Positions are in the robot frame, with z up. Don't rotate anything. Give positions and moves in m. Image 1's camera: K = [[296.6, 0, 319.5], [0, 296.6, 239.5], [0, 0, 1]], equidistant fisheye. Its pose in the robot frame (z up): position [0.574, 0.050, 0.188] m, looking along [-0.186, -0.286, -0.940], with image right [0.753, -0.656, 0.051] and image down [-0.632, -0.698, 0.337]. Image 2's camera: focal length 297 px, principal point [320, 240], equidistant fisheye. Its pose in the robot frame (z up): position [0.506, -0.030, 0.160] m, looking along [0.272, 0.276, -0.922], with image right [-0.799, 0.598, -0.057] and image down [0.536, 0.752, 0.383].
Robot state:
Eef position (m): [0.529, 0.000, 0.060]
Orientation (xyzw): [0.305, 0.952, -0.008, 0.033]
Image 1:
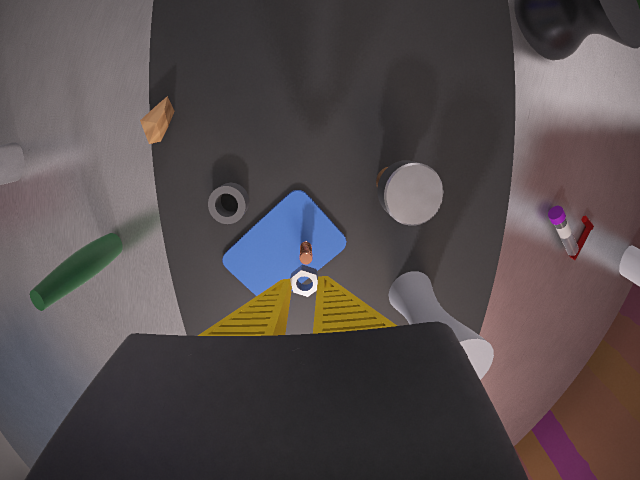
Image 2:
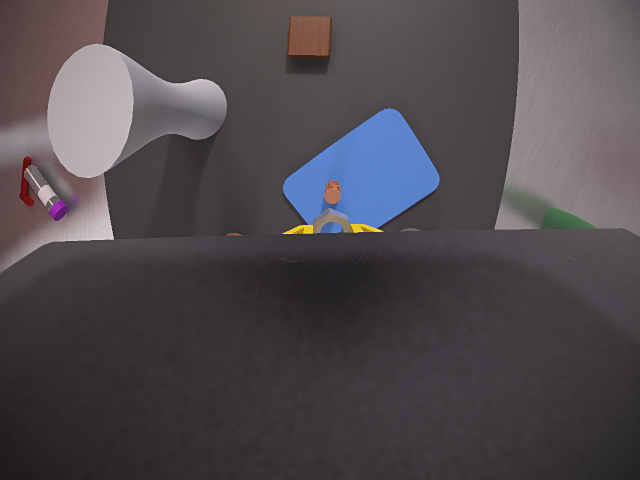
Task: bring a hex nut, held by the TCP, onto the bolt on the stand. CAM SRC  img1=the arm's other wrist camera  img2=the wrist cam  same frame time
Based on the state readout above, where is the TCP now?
[0.529, 0.000, 0.060]
